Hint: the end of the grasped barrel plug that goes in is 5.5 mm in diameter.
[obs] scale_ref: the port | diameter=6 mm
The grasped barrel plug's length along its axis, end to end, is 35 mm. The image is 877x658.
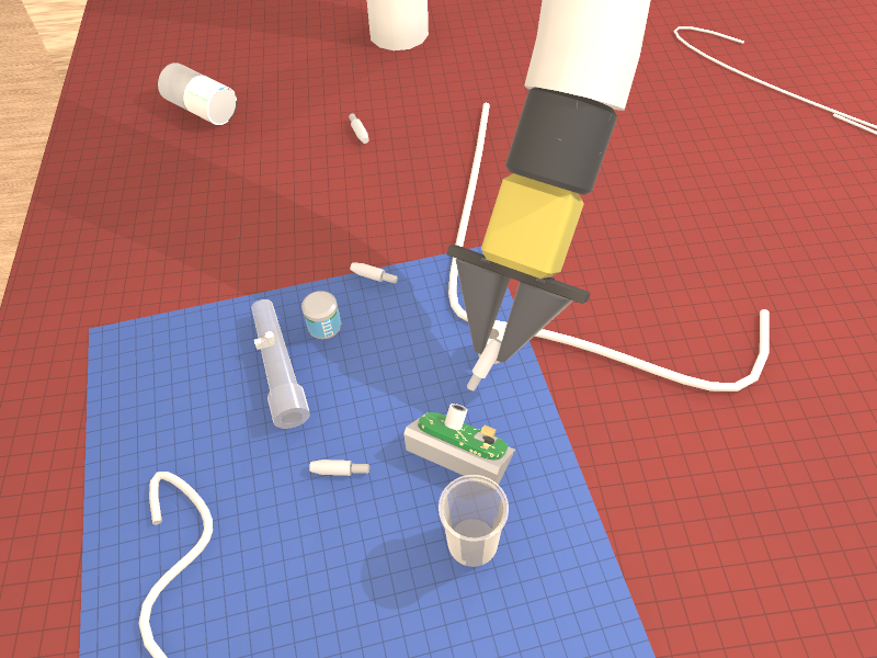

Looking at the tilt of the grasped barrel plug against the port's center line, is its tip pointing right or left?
Left
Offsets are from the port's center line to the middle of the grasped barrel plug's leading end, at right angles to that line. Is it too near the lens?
No
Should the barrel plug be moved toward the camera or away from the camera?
toward the camera
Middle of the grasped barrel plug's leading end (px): (470, 389)
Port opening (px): (458, 407)
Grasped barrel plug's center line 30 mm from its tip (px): (493, 347)
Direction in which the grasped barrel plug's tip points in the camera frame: [-0.45, 0.84, 0.31]
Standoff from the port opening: 11.1 mm
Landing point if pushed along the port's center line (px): (464, 405)
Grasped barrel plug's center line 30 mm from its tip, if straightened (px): (484, 343)
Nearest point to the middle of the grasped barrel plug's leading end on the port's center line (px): (464, 390)
